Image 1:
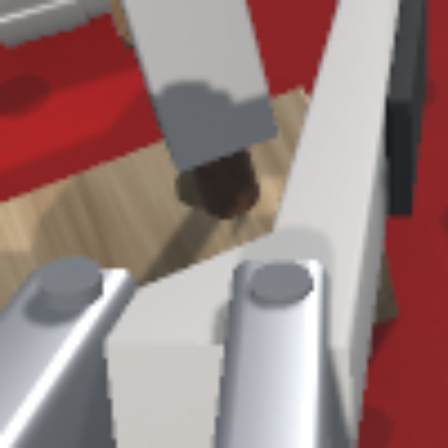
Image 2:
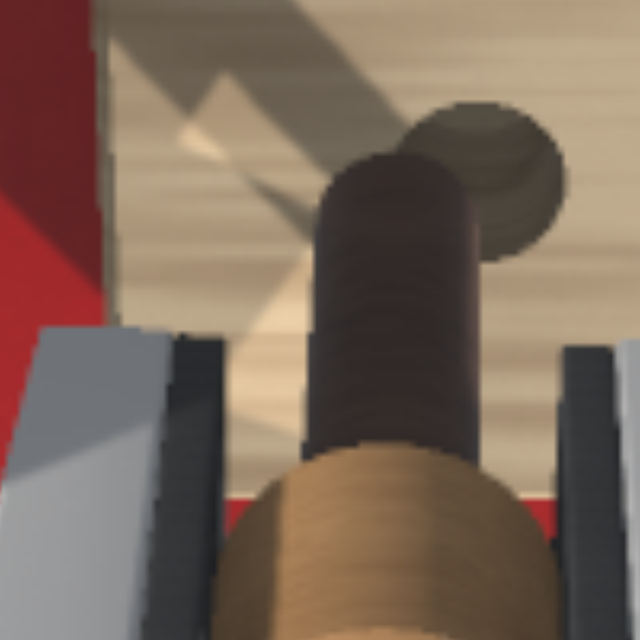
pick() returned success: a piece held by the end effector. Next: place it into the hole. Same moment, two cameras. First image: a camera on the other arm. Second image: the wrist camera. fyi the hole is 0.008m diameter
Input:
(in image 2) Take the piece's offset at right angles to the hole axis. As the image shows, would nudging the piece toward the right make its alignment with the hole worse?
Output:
No
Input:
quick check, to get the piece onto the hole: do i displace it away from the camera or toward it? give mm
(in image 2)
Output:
toward the camera, 2 mm
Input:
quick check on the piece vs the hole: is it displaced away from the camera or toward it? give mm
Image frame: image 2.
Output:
away from the camera, 2 mm
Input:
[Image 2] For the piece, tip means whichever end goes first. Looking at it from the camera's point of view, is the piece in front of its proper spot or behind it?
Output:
behind
